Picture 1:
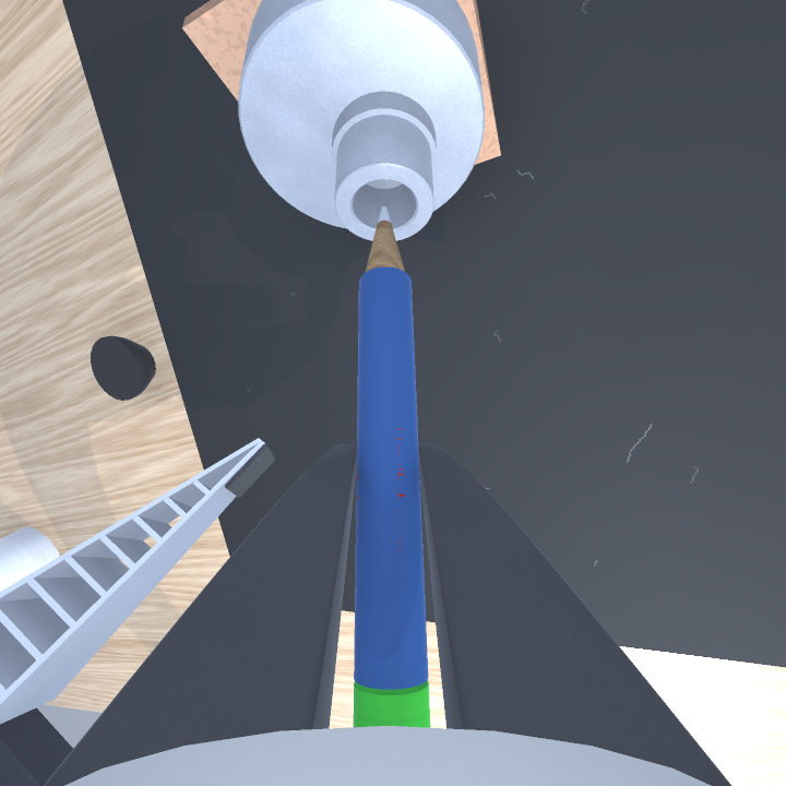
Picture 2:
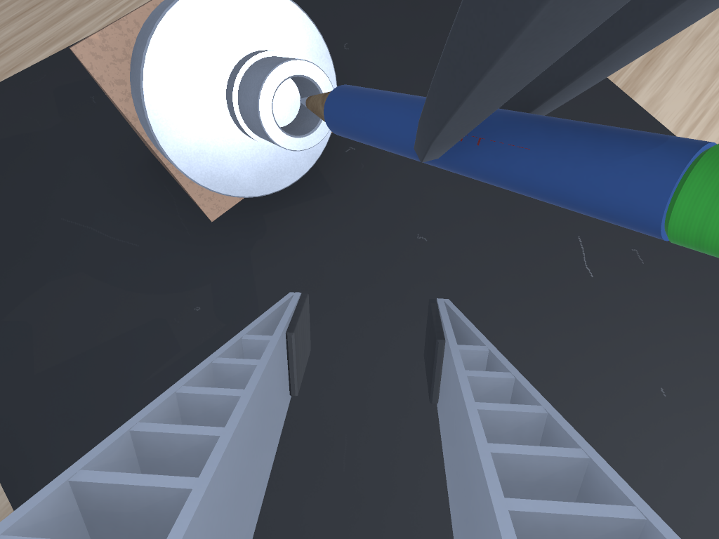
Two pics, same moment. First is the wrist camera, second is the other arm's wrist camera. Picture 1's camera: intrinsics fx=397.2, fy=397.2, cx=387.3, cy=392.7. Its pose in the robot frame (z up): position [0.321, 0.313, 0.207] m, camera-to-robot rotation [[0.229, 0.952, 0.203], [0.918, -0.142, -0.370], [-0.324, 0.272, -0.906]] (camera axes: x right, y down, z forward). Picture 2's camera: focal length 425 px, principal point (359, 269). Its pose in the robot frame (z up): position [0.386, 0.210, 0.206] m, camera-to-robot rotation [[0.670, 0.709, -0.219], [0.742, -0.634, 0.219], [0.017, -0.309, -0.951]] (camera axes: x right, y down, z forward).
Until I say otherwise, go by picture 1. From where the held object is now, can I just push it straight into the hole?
Not yet. Shift the held object 3 mm away from the viewer. Then guide it straight in.
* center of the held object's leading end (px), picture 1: (384, 207)
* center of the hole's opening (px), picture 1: (384, 208)
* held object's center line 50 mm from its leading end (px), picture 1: (386, 339)
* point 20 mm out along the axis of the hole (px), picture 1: (384, 255)
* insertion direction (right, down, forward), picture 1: [-0.01, -0.94, 0.35]
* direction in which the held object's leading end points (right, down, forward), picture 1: [-0.01, -0.94, 0.35]
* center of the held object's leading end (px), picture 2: (301, 100)
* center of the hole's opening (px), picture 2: (299, 107)
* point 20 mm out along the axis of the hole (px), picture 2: (325, 114)
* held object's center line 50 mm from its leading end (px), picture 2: (379, 119)
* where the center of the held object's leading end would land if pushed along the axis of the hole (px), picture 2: (298, 99)
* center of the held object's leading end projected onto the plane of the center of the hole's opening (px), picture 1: (384, 201)

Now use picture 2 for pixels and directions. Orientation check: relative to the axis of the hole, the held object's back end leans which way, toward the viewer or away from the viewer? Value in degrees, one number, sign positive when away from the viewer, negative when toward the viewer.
0
